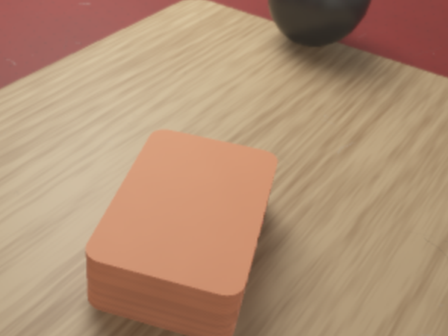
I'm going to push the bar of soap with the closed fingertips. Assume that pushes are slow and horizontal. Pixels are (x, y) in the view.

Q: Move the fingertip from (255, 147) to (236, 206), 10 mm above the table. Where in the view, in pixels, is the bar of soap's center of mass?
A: (187, 223)

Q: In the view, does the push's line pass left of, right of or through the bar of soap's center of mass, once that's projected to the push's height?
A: Right of it

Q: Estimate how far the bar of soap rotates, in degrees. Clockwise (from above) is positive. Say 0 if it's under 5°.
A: 14
